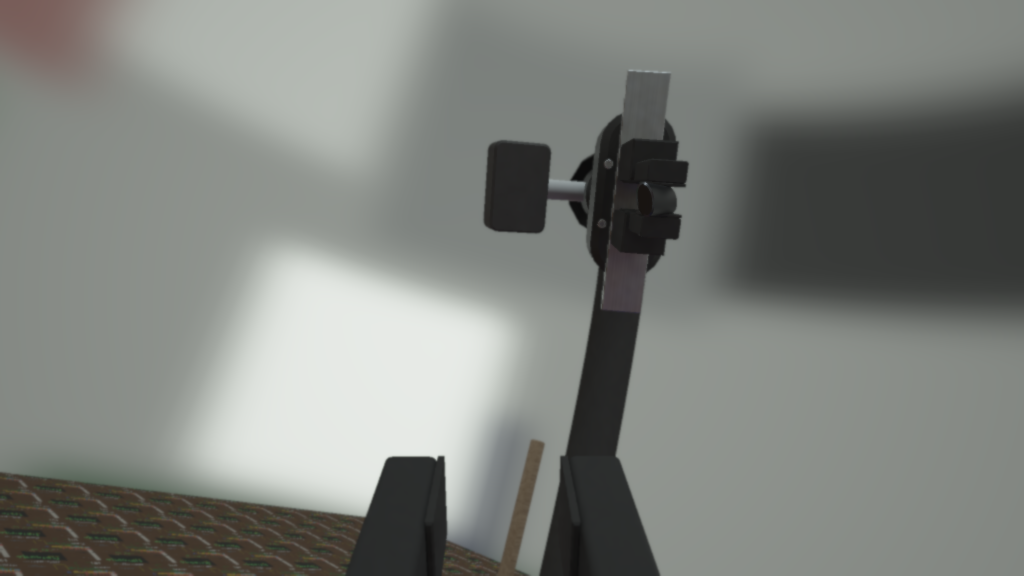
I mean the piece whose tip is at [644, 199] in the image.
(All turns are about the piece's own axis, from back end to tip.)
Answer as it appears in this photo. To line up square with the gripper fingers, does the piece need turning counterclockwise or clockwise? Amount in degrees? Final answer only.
clockwise, 17°
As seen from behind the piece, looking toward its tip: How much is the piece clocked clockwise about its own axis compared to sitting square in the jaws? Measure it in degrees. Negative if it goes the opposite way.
17
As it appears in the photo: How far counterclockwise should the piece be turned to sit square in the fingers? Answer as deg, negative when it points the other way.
-17
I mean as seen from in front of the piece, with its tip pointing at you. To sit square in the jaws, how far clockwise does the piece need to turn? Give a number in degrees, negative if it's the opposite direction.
17
